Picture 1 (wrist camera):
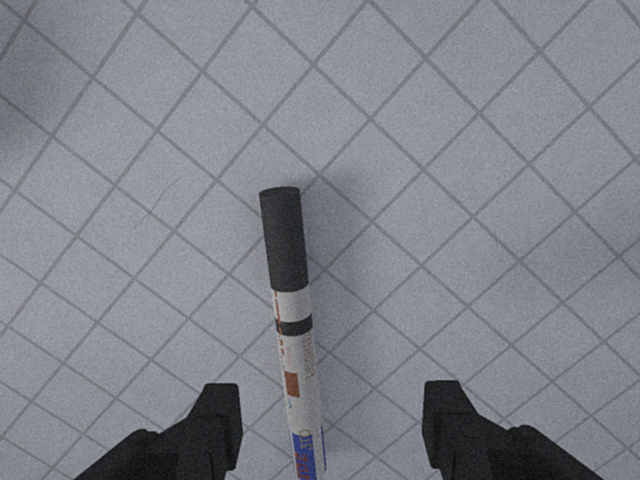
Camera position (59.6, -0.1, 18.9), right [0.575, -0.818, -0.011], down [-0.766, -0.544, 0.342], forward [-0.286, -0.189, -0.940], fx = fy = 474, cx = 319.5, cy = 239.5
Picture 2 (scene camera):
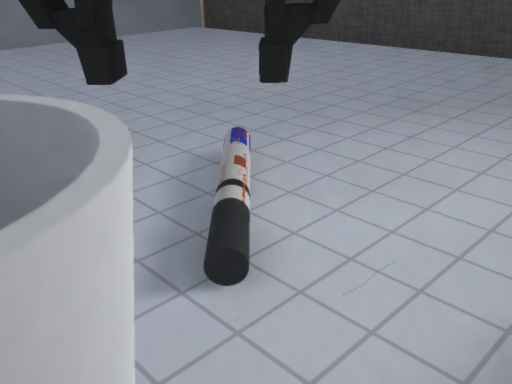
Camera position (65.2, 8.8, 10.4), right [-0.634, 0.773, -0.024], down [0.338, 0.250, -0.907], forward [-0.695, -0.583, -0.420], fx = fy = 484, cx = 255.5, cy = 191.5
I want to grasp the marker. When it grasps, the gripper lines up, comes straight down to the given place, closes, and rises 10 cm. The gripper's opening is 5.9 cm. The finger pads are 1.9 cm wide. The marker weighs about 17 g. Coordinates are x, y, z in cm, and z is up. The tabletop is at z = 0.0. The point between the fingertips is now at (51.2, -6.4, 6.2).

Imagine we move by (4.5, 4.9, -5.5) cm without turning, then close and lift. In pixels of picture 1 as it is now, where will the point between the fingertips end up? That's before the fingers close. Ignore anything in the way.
(293, 176)

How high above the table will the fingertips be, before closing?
0.7 cm

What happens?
It's held firmly, and lifts cleanly.

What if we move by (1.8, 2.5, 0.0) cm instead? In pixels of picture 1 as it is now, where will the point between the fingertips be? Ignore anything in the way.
(298, 331)

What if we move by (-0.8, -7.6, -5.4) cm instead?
(450, 419)
